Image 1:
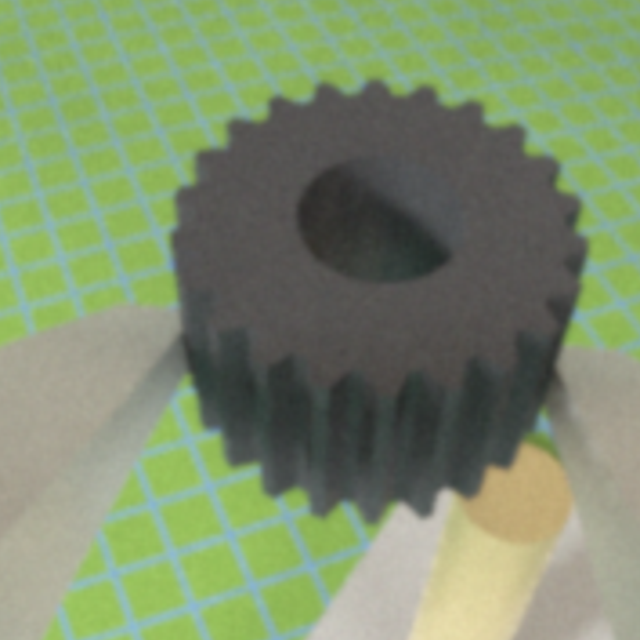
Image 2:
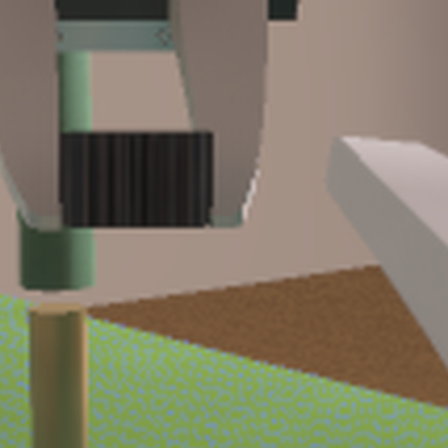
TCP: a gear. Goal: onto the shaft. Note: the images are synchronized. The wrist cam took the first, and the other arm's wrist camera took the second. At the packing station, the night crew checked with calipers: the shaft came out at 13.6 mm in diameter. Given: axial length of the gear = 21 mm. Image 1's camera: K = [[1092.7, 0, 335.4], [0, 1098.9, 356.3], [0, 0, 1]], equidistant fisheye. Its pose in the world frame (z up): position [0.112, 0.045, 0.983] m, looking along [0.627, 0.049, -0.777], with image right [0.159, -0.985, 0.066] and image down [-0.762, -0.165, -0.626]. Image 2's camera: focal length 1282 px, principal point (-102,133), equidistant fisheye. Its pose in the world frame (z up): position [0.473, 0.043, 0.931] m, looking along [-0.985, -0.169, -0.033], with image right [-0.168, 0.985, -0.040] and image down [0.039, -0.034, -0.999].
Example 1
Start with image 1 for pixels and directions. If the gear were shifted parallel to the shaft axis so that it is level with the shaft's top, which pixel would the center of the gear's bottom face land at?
(353,466)
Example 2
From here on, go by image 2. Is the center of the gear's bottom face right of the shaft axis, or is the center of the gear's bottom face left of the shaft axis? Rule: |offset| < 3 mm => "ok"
Right
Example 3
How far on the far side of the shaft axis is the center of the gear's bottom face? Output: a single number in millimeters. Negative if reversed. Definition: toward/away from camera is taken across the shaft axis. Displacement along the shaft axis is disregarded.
0
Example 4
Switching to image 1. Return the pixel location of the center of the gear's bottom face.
(368,363)
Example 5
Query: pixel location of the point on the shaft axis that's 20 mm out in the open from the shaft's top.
(555,384)
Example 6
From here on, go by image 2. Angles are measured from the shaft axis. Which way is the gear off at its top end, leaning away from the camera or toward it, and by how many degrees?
Away from the camera, 4.1°
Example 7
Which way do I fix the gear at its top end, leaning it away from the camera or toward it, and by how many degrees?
Toward the camera, 4.1°
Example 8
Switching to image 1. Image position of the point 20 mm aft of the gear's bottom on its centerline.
(380,228)
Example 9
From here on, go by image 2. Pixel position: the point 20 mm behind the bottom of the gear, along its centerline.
(135,139)
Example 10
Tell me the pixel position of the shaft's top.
(57,307)
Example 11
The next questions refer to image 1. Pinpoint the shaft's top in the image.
(515,491)
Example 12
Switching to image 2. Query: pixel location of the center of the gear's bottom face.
(135,225)
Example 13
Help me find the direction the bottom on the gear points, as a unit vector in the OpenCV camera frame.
[0.00, 1.00, -0.03]
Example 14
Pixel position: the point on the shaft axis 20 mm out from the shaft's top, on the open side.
(54,222)
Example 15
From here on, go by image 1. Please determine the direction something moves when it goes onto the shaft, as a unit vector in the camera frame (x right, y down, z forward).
[-0.07, 0.63, 0.78]
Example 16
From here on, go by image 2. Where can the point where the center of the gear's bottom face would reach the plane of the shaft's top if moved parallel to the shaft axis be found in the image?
(137,305)
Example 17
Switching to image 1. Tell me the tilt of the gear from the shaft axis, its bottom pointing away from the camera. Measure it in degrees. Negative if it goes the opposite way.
4.2
